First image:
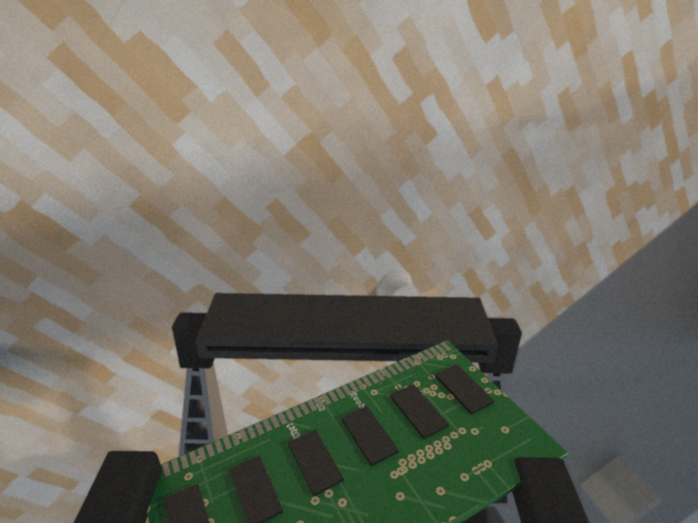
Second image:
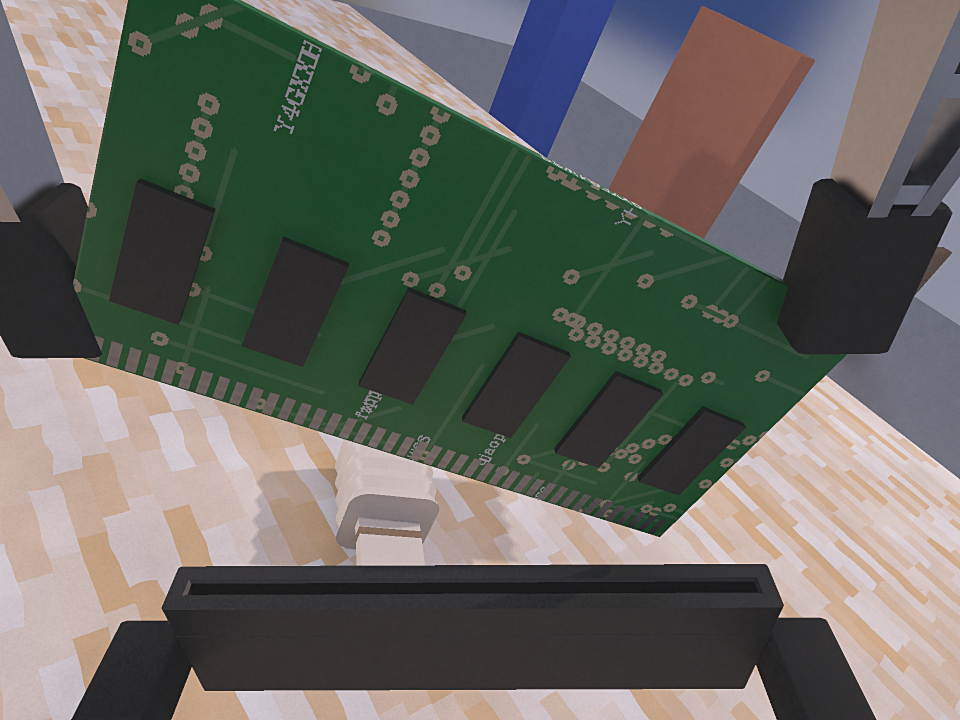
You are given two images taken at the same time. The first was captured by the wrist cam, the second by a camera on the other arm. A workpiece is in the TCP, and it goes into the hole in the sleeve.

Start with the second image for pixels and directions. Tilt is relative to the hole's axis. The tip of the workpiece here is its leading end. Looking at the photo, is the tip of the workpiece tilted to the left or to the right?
To the left.
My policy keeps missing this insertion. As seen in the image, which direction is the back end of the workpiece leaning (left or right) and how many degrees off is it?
Right, 28 degrees
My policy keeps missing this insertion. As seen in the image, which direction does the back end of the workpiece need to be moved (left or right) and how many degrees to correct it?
Left, 28 degrees
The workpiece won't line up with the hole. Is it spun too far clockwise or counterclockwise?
It's spun 4° too far counterclockwise.
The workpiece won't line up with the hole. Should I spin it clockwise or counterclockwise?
Spin it 4° clockwise.
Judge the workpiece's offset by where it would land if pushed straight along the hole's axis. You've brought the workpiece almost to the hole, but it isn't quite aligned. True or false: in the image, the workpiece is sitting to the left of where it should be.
True
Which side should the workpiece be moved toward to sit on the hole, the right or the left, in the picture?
right
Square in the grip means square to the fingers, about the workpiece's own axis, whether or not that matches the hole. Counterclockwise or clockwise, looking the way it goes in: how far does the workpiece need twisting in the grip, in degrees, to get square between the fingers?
clockwise, 5 degrees
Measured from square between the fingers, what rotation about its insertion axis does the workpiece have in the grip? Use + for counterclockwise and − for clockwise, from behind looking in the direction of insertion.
5°
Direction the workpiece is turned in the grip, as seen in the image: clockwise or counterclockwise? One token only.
counterclockwise
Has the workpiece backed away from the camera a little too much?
Yes
